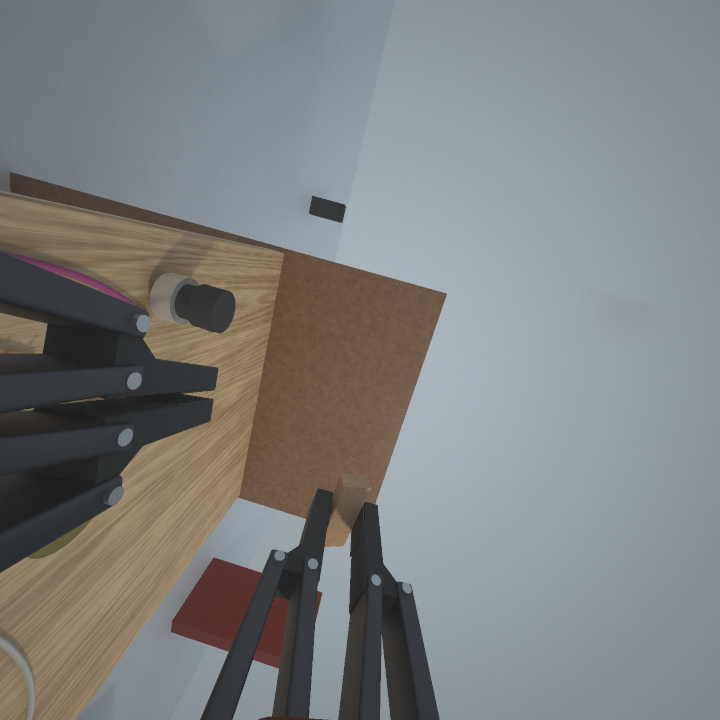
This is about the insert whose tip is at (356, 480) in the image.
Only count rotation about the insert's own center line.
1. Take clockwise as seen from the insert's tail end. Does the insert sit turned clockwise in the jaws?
Yes

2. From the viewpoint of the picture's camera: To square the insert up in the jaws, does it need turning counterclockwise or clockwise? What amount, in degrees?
17.0° clockwise
